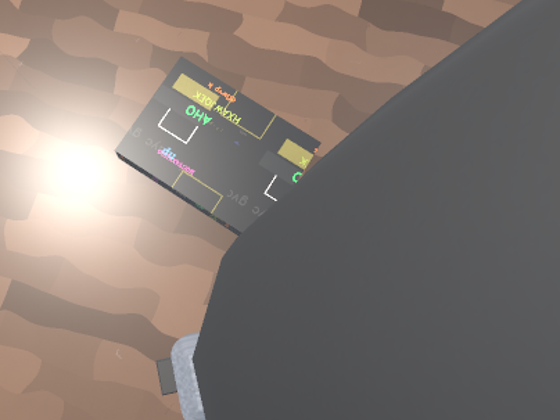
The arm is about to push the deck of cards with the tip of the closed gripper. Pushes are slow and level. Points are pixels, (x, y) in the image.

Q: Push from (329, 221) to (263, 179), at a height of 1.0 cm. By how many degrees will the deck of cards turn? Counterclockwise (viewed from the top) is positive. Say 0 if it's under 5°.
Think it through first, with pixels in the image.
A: In the image, it goes mostly left.
The center of mass is at (217, 150).
The push's line passes through the center of mass.
Pushing left, through the center of mass, slides it with almost no turn.
Answer: 0
